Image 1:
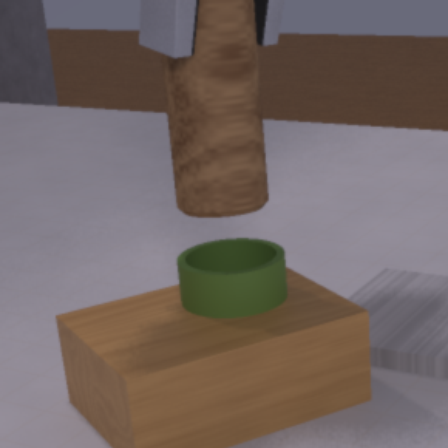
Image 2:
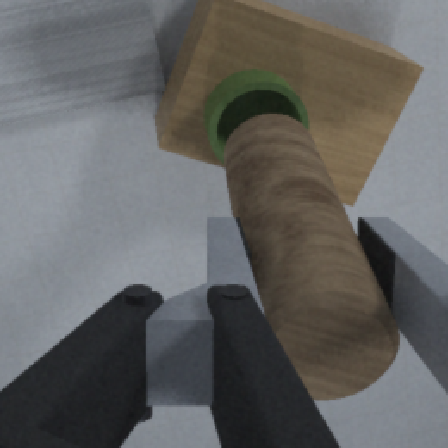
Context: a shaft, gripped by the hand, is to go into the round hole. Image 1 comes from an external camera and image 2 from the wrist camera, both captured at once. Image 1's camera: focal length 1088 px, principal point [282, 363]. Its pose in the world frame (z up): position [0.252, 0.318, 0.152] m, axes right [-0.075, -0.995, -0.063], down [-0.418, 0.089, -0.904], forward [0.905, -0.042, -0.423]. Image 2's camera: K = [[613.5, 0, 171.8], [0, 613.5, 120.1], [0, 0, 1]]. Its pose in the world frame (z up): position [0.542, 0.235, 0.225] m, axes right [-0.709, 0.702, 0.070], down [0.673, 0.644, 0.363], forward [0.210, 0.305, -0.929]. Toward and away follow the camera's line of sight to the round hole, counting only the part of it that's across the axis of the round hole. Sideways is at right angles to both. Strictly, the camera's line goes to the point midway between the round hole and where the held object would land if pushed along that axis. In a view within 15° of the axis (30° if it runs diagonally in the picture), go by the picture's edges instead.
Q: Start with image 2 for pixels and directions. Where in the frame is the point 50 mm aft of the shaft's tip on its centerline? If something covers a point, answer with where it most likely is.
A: [299, 255]
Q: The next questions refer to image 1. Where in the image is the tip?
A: [223, 209]
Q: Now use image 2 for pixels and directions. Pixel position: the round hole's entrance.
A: [259, 130]
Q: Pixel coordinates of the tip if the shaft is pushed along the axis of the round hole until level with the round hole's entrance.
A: [258, 134]
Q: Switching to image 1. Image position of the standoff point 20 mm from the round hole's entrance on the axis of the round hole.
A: [225, 191]
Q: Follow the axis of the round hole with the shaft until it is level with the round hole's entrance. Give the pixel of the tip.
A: [227, 254]
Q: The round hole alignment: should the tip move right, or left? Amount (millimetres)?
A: Right, 1.0 mm
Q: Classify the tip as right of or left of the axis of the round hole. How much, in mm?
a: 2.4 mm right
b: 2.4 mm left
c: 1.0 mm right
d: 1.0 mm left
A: d
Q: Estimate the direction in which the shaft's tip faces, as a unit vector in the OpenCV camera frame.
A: [0.07, 0.94, 0.33]
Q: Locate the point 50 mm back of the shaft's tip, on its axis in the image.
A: [207, 35]
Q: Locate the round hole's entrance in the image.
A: [230, 255]
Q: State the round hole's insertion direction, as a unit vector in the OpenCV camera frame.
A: [0.06, 0.90, 0.42]
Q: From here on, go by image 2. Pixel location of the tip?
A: [268, 152]
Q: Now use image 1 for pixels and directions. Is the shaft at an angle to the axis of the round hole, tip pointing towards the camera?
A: Yes
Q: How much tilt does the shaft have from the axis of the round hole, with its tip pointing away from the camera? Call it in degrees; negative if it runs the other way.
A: -6
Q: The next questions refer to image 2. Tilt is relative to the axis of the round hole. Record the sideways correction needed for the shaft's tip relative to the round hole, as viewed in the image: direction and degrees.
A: Left, 5°
